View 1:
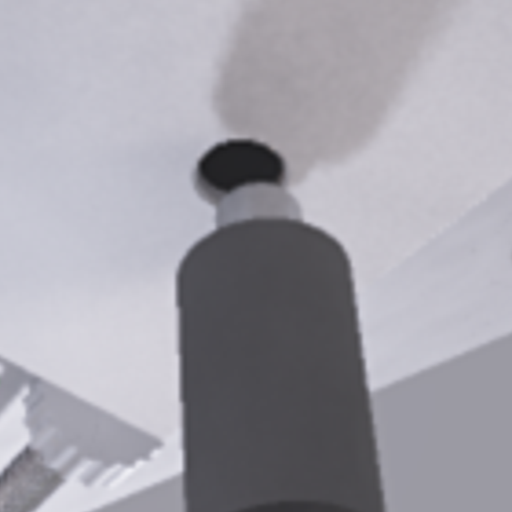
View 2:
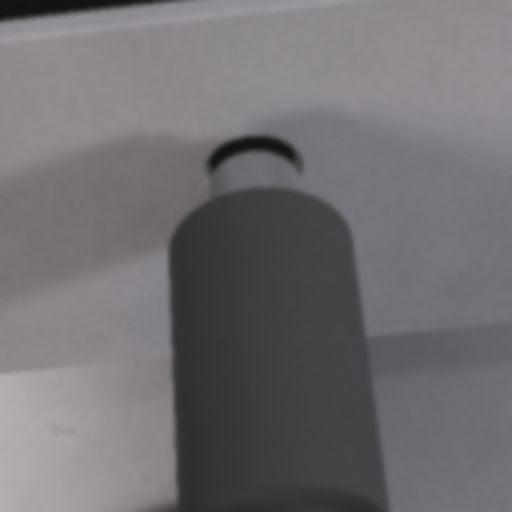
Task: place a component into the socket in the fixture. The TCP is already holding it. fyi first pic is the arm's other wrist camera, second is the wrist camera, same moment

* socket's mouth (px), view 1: [240, 176]
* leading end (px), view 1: [258, 213]
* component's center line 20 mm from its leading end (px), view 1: [270, 350]
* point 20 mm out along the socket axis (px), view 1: [239, 303]
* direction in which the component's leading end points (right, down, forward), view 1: [-0.03, -0.78, 0.62]
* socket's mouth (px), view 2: [252, 169]
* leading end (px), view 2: [254, 183]
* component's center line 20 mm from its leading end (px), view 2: [266, 327]
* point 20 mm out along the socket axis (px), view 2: [266, 317]
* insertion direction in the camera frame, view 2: [-0.05, -0.83, 0.56]
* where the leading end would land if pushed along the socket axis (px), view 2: [251, 153]
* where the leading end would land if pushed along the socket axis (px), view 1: [258, 188]

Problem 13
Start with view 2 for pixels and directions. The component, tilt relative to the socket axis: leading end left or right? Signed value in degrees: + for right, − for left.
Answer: 0

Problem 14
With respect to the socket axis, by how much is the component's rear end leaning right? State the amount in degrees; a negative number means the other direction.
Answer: 0

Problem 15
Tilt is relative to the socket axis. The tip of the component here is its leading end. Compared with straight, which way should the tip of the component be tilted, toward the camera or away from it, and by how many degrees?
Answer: Toward the camera, 5°

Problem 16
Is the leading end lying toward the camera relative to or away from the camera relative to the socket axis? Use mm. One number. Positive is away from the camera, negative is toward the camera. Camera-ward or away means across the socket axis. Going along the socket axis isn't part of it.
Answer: -2.7
